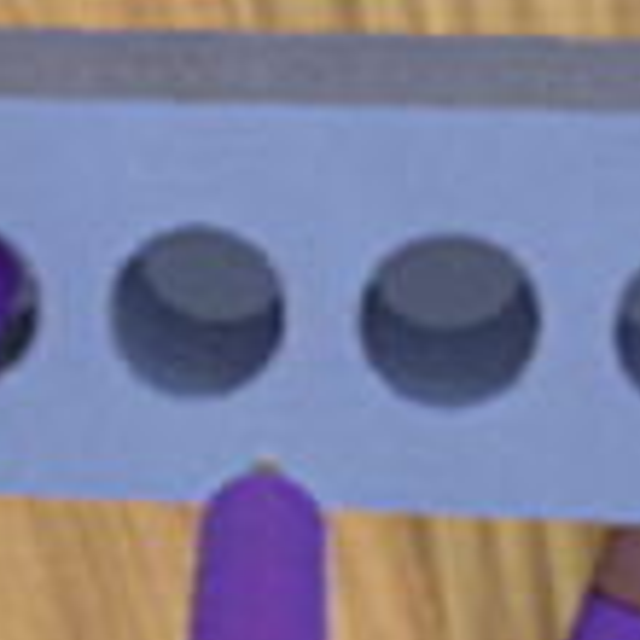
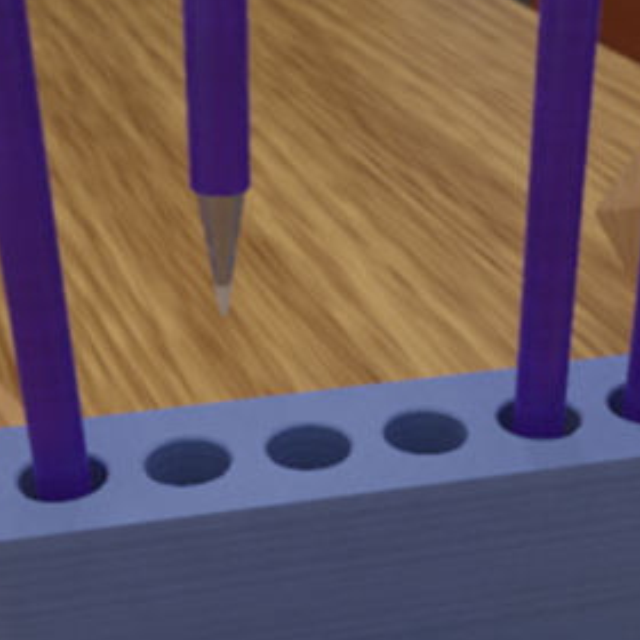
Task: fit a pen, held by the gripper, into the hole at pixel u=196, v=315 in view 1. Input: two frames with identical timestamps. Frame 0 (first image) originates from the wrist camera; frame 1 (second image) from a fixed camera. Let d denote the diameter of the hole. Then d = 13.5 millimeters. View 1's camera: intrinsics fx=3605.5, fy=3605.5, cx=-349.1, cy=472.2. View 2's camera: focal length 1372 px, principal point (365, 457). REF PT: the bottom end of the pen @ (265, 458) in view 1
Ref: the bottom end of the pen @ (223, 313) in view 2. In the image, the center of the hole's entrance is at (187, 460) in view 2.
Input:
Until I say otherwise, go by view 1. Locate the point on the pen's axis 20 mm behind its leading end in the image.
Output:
(261, 537)
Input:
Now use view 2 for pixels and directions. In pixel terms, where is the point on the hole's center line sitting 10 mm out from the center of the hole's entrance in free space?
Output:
(182, 404)
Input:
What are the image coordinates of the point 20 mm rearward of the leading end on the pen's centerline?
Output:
(220, 179)
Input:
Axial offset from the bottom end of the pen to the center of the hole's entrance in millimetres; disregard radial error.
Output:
26.6 mm
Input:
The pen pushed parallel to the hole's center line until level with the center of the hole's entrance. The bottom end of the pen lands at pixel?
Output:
(234, 470)
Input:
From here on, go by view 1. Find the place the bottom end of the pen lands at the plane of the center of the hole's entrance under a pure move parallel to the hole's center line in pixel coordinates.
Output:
(281, 375)
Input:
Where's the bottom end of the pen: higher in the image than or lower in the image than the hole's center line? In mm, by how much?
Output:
4.4 mm lower
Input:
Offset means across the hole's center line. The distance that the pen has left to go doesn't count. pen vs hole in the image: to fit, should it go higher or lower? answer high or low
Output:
high
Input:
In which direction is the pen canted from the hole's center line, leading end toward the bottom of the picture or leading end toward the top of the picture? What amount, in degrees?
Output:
1° up
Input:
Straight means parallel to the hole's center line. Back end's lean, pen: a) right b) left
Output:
a
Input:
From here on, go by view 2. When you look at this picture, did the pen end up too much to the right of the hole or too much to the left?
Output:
right
